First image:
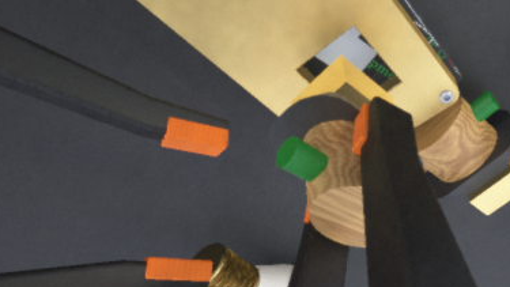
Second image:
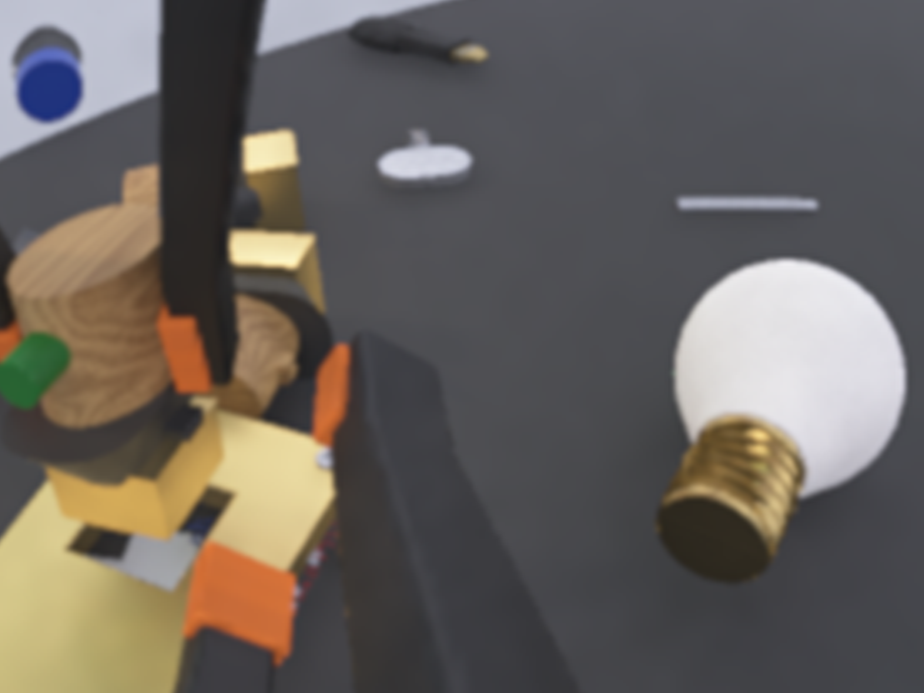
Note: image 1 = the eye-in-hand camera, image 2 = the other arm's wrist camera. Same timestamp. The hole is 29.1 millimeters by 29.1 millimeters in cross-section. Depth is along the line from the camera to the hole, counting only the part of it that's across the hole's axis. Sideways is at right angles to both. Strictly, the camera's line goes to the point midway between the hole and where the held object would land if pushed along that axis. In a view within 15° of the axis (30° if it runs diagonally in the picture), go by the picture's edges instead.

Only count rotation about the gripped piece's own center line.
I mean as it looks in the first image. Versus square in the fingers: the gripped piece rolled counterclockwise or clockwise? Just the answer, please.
Clockwise
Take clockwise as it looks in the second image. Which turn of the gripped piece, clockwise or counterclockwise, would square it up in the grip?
Counterclockwise
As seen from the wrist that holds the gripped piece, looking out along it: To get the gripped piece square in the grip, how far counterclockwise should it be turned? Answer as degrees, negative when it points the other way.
16
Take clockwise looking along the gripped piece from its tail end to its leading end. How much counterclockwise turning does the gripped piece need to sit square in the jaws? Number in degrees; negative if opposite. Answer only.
16
